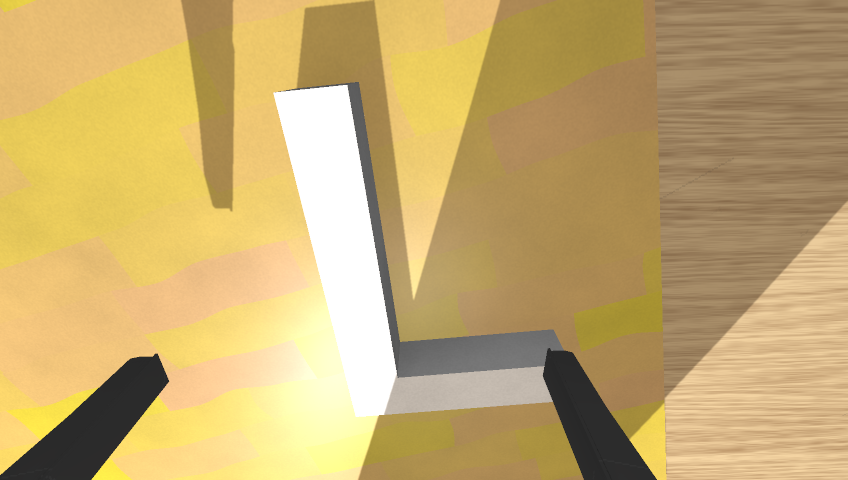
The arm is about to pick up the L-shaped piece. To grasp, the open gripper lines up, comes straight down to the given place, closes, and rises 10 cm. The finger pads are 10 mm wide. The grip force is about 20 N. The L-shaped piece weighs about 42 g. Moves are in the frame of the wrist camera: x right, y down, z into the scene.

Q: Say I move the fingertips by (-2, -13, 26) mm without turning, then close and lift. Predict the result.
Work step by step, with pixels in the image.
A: Open fingertips: (215, 299) and (511, 295)
Their height above the table: 5 mm
Way in: clear.
The fingers overlap it by 12 mm from their tips.
Width at the pads: 17 mm
Once gripped, the pads press on it head-on.
Weight: about 42 g
Center of mass: (404, 309), 13 mm horizontally from the middle of where it's gripped
The pads can hold that.
Answer: It's held firmly, and lifts cleanly.

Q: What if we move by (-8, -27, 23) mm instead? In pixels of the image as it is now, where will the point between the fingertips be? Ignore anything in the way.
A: (343, 257)

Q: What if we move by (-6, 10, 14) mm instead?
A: (344, 381)

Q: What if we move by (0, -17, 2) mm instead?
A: (356, 297)

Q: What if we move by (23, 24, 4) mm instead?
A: (443, 449)

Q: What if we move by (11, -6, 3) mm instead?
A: (399, 337)

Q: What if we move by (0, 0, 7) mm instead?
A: (359, 356)
